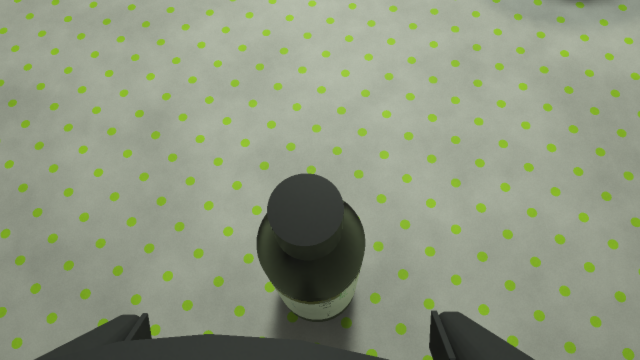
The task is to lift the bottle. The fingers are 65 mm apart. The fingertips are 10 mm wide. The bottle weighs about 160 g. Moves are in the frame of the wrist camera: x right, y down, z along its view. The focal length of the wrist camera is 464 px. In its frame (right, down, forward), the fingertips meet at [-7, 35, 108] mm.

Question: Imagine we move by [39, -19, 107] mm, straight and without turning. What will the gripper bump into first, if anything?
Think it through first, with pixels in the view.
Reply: Path of the gripper's tip: [289, 330] to [389, 213]
Height above the table: 192 mm to 100 mm
After 69 mm, a finger hits the bottle at [275, 233].
Answer: The bottle

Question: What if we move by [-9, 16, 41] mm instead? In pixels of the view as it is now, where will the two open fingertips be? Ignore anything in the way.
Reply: [169, 340] and [370, 338]

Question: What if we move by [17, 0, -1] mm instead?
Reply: [222, 331] and [503, 329]

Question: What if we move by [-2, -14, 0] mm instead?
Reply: [142, 271] and [420, 267]

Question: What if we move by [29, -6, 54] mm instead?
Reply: [291, 264] and [477, 261]
